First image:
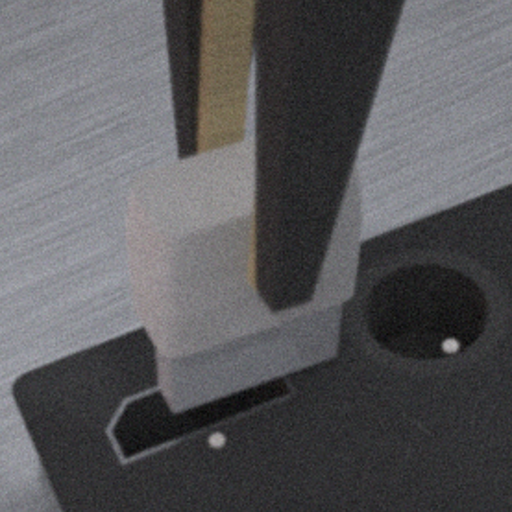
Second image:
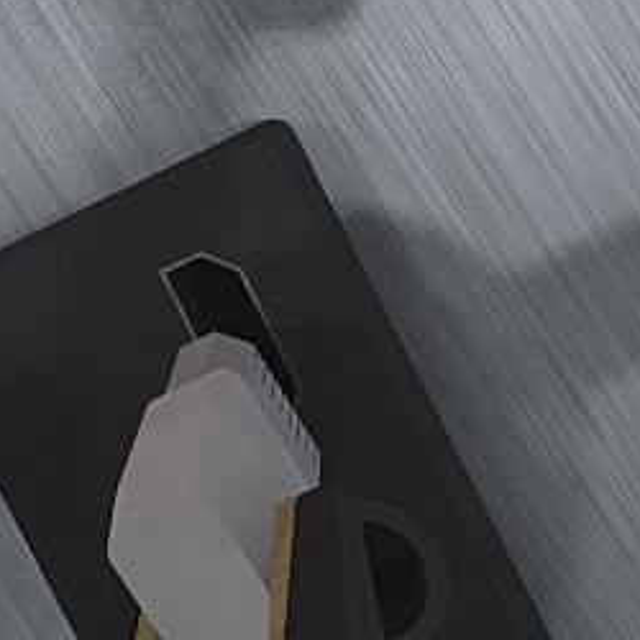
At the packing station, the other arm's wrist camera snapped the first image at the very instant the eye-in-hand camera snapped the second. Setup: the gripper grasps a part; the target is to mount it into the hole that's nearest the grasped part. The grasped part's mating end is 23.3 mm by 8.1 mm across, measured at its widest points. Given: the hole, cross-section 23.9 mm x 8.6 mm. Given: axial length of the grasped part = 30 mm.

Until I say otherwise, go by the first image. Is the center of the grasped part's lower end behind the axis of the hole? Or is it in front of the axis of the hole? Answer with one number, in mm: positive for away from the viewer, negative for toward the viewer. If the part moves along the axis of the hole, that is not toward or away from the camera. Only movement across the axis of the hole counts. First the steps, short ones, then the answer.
The first image: leading end at (243, 364), hole at (196, 402)
The second image: leading end at (258, 411), hole at (237, 343)
Let g be the gap along the axis, d the offset away from the first image's camera, and s the offset to the right in the first image
s ≈ 6.9 mm
In the first image it looks 3.7 mm out along the axis: 0.62 g + 0.78 d - 0.03 s = 3.7
In the second image it looks 6.2 mm out along the axis: 0.46 g - 0.48 d + 0.75 s = 6.2
Solving: g = 4.1 mm, d = 1.8 mm
Answer: 1.8
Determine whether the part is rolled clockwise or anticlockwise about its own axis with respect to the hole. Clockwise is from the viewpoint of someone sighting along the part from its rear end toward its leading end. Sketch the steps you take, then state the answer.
Across its leading end, its midline runs from (161, 392) to (322, 336)
Matched to the hole, that would run from (159, 390) to (323, 339)
So it's rolled about 2° anticlockwise
Answer: Anticlockwise
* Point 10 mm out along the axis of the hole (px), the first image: (186, 353)
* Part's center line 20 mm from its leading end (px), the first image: (244, 247)
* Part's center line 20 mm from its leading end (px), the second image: (237, 539)
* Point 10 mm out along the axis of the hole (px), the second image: (222, 383)
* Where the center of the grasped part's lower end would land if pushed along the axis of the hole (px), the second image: (263, 394)
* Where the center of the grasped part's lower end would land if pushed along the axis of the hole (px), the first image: (246, 383)
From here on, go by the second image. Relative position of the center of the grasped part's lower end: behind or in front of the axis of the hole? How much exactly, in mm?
Behind, 5.1 mm
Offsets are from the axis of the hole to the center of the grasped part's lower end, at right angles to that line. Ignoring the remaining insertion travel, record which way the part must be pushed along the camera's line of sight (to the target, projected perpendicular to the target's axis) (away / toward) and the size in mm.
Toward, 5.1 mm
